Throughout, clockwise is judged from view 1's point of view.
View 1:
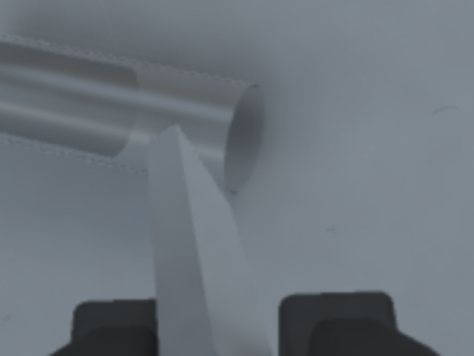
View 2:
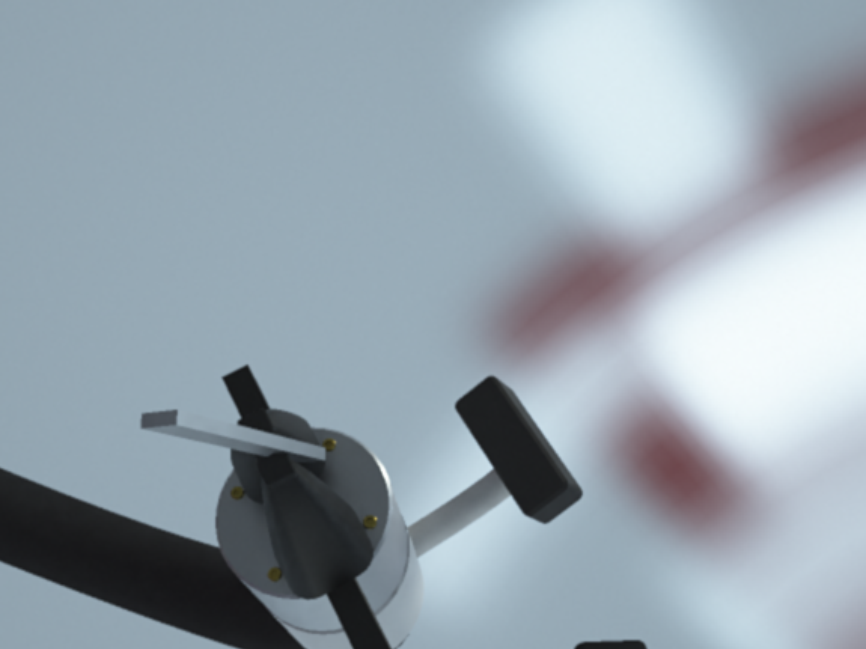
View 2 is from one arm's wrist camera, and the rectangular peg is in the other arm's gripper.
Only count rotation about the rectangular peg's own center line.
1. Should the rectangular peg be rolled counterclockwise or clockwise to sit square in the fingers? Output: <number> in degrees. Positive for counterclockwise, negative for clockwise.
-32
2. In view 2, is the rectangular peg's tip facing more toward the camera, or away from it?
Toward
